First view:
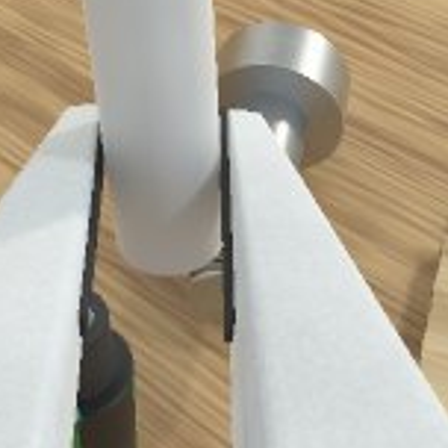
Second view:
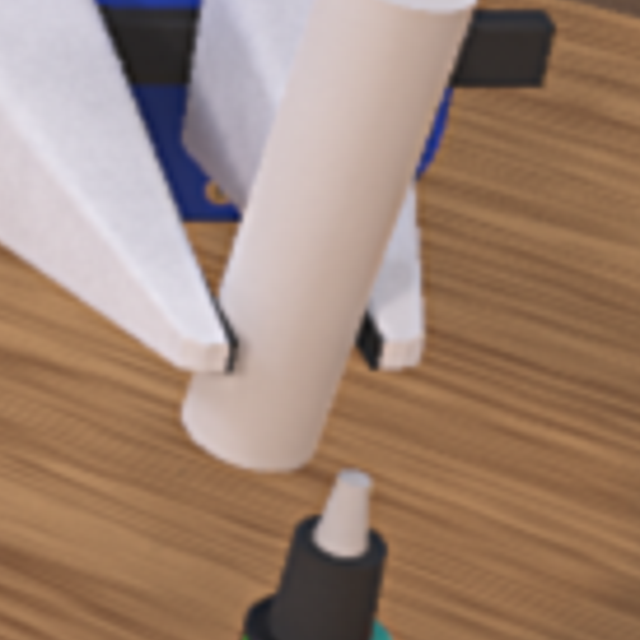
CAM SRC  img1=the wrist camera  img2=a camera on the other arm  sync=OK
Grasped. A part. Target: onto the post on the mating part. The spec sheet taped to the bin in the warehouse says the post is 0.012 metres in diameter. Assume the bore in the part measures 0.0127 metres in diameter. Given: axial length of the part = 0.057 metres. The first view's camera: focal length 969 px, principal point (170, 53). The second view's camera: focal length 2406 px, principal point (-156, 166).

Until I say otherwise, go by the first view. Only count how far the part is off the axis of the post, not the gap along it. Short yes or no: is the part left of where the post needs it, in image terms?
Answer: No
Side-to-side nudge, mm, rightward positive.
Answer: -14.6 mm
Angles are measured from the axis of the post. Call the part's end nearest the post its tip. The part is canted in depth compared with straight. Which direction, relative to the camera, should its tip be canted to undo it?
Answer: Away from the camera
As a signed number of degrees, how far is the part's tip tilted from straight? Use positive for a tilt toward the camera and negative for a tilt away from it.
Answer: +6°
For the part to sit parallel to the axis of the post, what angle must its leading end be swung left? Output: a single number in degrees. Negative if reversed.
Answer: 4
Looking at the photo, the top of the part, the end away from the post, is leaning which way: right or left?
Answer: left
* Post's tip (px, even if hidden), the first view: (68, 280)
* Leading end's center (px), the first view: (171, 236)
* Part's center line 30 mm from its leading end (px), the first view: (153, 57)
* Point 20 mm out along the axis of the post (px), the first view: (57, 184)
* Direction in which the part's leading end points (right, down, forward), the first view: [0.07, 0.82, 0.57]
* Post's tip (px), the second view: (354, 478)
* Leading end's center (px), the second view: (247, 430)
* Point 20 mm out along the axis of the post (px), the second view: (390, 326)
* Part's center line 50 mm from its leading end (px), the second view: (382, 34)
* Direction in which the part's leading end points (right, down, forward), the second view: [-0.18, 0.84, 0.50]
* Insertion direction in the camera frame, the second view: [-0.10, 0.89, 0.44]
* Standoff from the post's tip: 7.6 mm
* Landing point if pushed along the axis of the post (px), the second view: (236, 488)
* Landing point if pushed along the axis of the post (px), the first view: (171, 270)
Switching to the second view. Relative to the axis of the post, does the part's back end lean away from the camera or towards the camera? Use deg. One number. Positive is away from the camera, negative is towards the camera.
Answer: -3
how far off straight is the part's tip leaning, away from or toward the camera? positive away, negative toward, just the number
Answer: +3°
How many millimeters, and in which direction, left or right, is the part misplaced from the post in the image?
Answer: 12.5 mm, left
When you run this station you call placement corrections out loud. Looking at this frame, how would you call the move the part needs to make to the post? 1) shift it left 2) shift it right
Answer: 2
